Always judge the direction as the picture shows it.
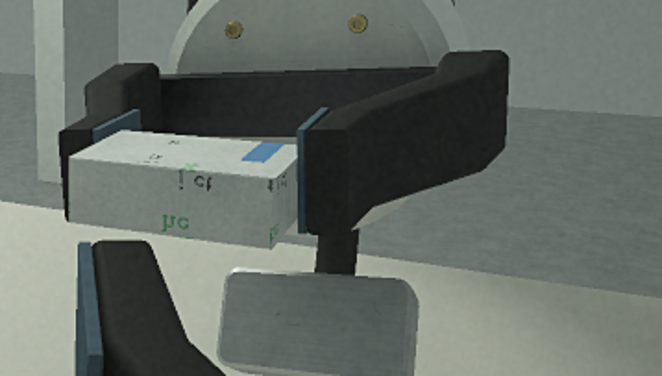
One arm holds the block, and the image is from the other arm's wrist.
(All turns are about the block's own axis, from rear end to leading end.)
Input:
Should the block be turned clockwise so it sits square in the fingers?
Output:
No
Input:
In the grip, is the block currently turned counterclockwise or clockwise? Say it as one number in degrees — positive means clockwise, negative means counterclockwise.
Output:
5
